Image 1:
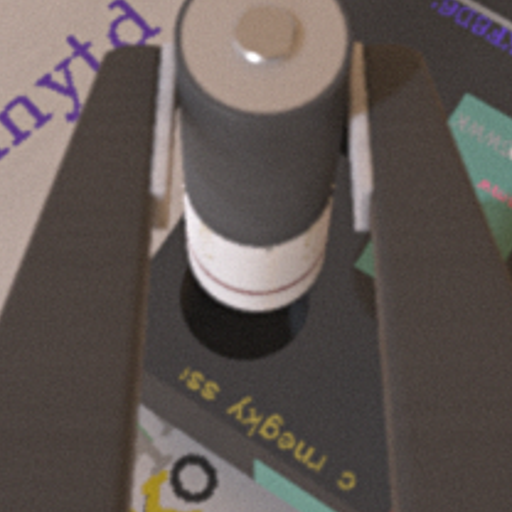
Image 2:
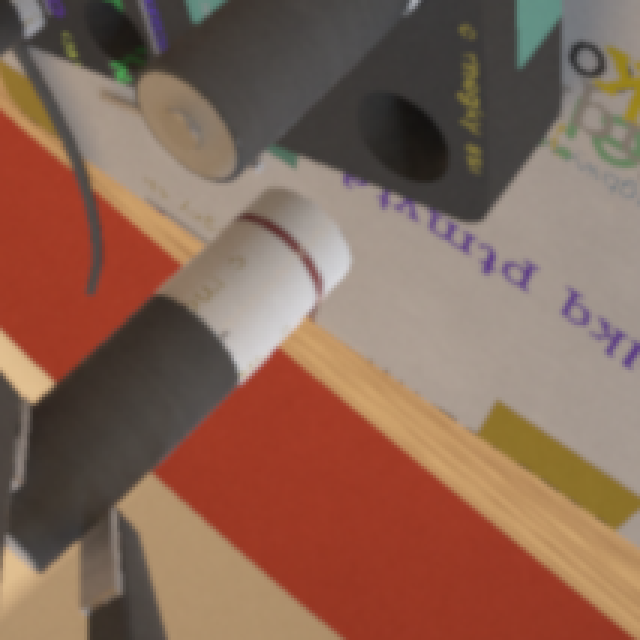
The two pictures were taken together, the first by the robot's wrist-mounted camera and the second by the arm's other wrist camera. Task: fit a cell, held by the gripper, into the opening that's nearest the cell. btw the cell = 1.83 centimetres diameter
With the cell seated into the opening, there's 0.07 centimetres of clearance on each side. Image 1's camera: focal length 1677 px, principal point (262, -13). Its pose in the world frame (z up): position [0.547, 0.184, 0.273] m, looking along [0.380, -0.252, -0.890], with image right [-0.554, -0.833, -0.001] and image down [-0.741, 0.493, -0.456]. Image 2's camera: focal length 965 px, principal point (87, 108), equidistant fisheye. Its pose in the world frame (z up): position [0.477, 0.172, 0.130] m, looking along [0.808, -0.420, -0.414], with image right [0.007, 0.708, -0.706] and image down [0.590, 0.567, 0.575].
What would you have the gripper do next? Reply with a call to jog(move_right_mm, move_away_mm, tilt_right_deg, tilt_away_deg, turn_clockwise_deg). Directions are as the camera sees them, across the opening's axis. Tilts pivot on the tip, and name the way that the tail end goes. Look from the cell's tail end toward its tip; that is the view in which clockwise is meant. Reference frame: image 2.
jog(1.3, 1.8, 1, 0, 0)
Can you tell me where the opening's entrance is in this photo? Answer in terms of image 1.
(245, 295)
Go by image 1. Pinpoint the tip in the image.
(256, 244)
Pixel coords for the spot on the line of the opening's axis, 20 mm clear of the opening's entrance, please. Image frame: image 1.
(243, 253)
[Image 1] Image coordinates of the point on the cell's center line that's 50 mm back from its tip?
(261, 96)
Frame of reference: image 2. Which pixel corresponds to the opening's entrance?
(401, 138)
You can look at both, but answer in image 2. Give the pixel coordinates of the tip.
(304, 232)
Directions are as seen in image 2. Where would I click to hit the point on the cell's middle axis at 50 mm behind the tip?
(73, 454)
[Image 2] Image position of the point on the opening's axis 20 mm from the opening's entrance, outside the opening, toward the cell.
(334, 211)
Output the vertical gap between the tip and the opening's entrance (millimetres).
27.5 mm
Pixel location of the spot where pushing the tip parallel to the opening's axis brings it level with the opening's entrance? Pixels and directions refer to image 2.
(400, 129)
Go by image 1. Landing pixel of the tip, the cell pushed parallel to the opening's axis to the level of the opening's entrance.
(257, 303)
